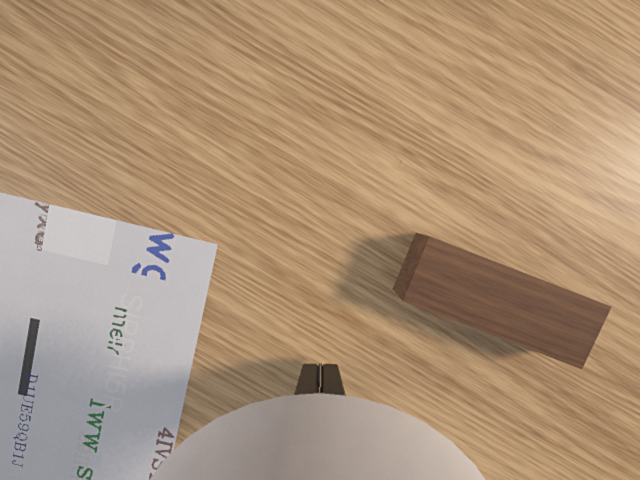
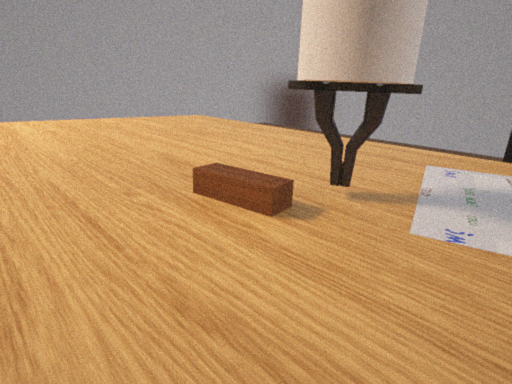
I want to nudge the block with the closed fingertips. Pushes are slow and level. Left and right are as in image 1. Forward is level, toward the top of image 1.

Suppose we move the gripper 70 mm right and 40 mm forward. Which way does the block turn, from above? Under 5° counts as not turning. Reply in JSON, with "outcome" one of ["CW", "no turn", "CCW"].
{"outcome": "CW"}

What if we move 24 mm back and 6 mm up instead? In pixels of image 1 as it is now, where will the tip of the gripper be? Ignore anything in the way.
(319, 456)
